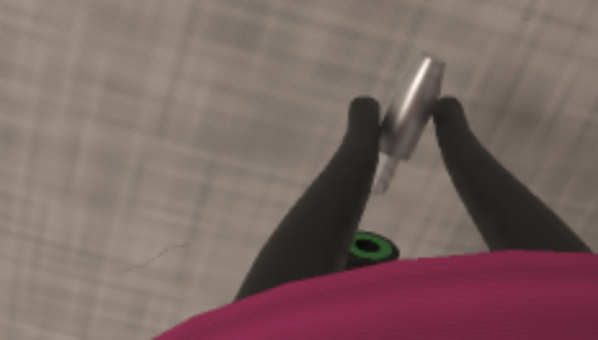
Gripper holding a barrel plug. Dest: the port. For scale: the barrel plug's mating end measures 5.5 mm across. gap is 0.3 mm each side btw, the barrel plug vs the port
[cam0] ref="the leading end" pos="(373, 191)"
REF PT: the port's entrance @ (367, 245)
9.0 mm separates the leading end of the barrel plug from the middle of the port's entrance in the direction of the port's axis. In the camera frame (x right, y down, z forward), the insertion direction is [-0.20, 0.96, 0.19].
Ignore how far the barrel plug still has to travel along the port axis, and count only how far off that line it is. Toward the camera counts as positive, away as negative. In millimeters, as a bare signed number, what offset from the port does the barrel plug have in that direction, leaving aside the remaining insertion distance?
-10.0
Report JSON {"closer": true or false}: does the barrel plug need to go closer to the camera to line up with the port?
{"closer": true}
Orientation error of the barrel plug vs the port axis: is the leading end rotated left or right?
Left
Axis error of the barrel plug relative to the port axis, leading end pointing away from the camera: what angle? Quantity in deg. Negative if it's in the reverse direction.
-1
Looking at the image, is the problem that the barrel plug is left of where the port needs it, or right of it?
It's left of it.
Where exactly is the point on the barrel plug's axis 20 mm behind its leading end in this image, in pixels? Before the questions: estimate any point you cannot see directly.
(407, 114)
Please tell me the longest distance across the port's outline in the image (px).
28
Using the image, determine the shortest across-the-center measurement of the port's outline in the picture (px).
13
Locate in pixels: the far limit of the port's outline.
(368, 239)
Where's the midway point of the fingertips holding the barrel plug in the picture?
(405, 108)
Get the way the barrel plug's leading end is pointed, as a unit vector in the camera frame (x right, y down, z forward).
[-0.38, 0.91, 0.17]
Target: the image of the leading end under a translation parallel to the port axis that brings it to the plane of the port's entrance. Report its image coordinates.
(365, 225)
